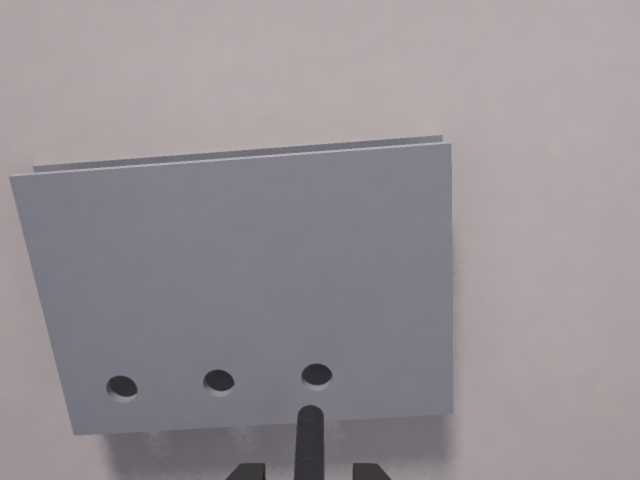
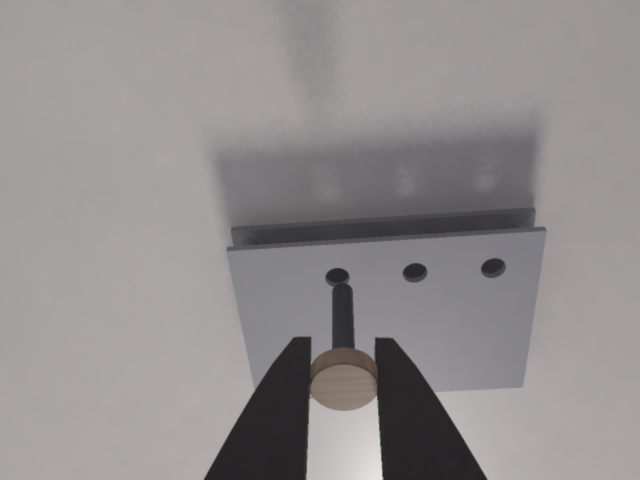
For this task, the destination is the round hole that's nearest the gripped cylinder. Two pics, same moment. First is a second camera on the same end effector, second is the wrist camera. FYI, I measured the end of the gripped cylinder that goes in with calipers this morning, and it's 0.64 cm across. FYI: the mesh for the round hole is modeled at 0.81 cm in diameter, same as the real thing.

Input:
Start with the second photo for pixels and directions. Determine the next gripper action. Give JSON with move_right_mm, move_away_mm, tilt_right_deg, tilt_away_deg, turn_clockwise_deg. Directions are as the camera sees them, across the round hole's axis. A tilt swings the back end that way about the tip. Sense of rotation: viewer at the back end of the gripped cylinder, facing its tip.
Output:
{"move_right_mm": -1.4, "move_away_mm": 3.6, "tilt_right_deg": 1, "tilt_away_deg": 0, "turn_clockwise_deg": 0}

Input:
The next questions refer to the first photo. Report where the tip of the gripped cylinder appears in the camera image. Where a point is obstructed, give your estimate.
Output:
[310, 414]

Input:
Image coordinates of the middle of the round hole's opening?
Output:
[316, 377]

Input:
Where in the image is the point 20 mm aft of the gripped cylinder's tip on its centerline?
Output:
[309, 472]

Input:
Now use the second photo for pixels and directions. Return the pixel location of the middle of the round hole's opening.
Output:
[337, 277]

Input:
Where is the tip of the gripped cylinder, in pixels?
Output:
[342, 289]

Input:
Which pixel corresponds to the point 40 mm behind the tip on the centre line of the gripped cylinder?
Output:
[344, 387]

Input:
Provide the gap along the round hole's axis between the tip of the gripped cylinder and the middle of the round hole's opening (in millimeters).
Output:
11 mm

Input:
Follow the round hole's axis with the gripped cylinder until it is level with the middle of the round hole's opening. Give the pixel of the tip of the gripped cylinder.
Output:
[341, 268]

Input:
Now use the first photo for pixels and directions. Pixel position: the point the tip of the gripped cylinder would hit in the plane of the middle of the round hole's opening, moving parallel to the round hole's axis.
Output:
[311, 389]
